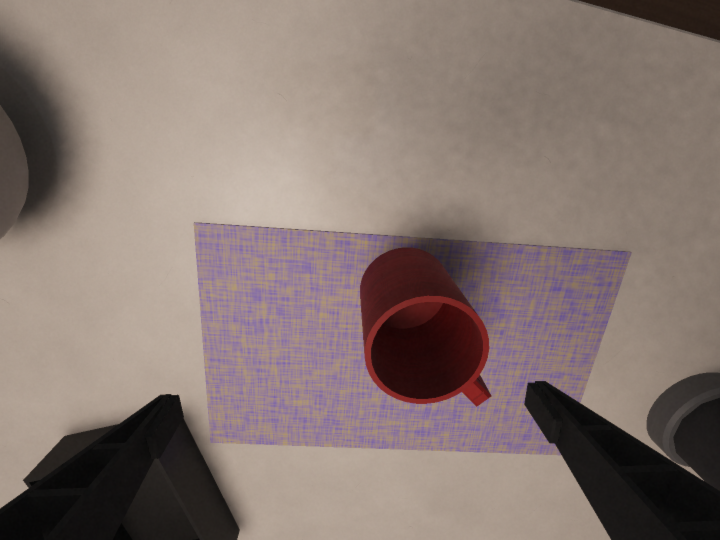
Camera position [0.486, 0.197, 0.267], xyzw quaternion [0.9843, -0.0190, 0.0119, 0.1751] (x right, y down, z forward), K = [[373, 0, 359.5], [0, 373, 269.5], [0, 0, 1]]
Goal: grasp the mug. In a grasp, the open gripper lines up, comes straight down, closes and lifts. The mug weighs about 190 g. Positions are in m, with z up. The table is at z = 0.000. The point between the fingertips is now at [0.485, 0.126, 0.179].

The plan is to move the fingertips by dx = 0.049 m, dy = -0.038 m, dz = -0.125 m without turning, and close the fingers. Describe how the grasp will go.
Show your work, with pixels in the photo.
Open fingertips: [354, 314] and [506, 309]
Their height above the table: 0.054 m
Way in: clear.
The fingers overlap it by 0.034 m from their tips.
Width at the pads: 0.068 m
Once gripped, the pads press on it head-on.
Weight: about 190 g
Center of mass: [418, 318], 0.014 m horizontally from the middle of where it's gripped
The pads can hold that.
Answer: It's held firmly, and lifts cleanly.
